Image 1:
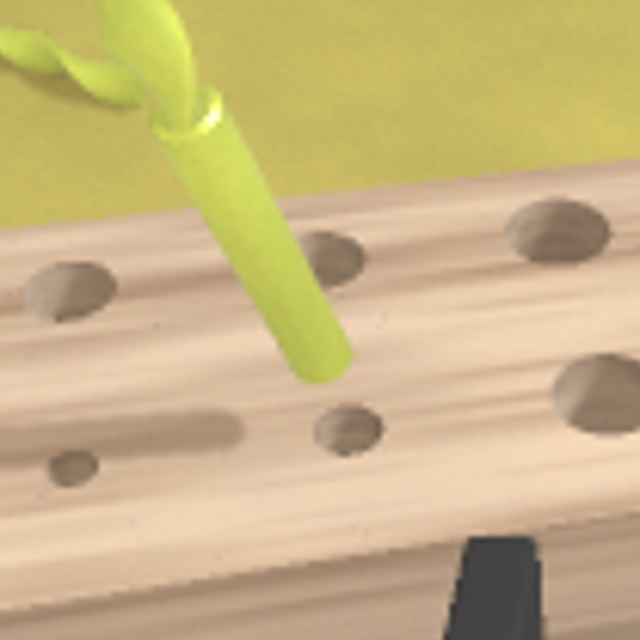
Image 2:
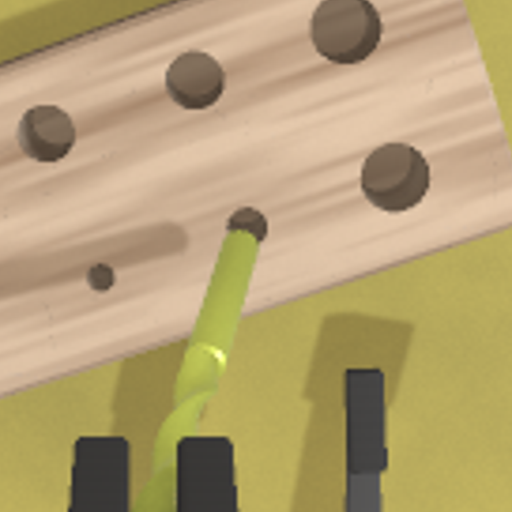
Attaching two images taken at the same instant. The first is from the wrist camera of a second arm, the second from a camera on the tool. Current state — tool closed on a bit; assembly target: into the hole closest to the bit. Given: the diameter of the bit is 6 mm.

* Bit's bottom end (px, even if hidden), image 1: [324, 361]
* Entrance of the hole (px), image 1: [348, 430]
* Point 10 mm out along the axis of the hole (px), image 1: [340, 358]
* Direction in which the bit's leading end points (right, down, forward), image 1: [0.13, 0.54, 0.83]
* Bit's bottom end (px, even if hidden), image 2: [241, 245]
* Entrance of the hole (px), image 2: [247, 227]
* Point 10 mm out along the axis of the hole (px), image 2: [249, 240]
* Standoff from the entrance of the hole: 10.1 mm
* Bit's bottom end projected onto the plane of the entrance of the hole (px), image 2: [239, 232]
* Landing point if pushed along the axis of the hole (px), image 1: [333, 434]
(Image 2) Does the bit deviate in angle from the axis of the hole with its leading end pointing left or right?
Right
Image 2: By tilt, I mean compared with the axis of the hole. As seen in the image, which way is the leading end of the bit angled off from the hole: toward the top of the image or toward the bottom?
top
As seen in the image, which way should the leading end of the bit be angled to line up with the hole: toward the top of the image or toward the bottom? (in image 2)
bottom
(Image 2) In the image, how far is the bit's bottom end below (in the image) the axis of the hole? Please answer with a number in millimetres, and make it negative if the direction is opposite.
0.8
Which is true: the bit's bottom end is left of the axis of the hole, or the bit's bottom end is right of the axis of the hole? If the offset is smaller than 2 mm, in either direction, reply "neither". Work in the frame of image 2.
neither
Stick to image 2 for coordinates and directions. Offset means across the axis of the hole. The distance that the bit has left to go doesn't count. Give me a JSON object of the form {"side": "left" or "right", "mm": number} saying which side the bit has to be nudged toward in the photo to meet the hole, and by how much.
{"side": "right", "mm": 1.3}
